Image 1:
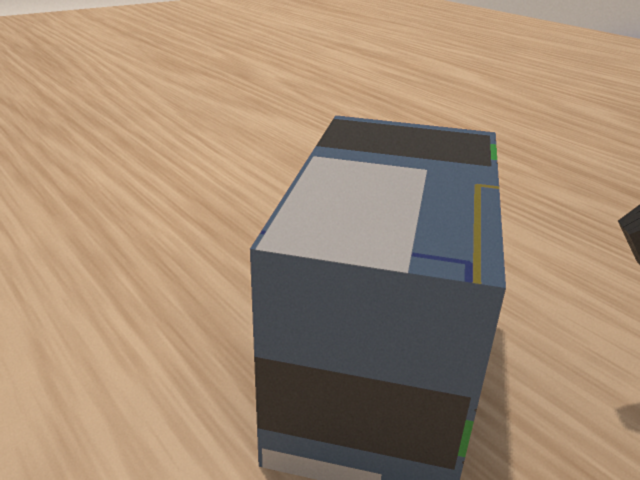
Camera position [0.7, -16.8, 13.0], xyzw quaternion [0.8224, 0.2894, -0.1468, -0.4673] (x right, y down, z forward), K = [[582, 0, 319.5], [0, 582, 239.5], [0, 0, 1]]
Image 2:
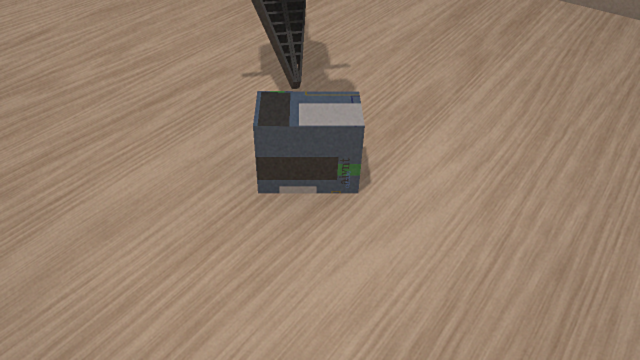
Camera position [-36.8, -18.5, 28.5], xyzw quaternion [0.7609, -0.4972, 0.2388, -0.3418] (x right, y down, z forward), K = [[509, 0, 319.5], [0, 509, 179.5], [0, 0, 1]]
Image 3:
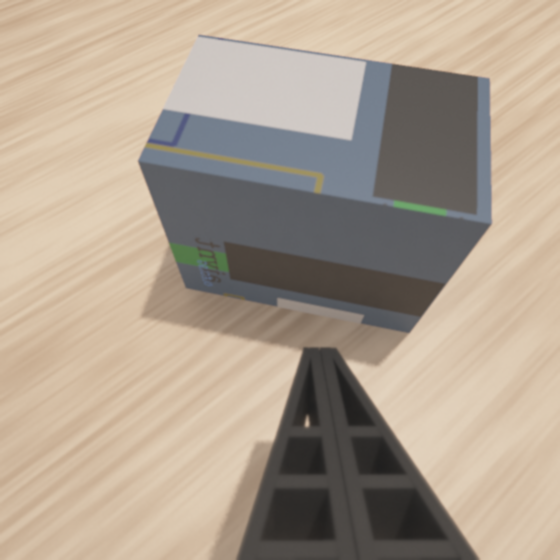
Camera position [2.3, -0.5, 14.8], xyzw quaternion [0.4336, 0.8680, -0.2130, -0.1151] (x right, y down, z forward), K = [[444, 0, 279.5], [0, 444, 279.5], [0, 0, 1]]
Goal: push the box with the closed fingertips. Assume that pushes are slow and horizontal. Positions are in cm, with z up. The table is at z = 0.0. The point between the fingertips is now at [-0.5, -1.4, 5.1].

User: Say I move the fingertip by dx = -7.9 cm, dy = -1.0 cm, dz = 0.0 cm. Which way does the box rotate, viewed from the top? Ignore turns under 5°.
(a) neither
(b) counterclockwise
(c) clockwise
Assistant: b

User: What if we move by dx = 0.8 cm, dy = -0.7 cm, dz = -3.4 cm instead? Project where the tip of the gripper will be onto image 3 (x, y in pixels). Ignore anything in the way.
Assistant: [270, 416]

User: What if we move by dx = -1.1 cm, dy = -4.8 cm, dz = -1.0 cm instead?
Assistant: [198, 254]

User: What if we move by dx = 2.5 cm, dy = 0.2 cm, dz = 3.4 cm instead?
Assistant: [248, 458]

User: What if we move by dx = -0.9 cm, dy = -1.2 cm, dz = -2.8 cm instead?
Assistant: [292, 351]

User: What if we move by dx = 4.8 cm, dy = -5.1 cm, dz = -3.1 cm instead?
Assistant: [56, 434]

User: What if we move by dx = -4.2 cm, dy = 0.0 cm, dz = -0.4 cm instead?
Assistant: [405, 255]

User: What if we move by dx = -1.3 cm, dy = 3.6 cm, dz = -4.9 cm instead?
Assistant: [422, 455]

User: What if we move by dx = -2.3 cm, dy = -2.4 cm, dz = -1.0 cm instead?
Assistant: [291, 270]
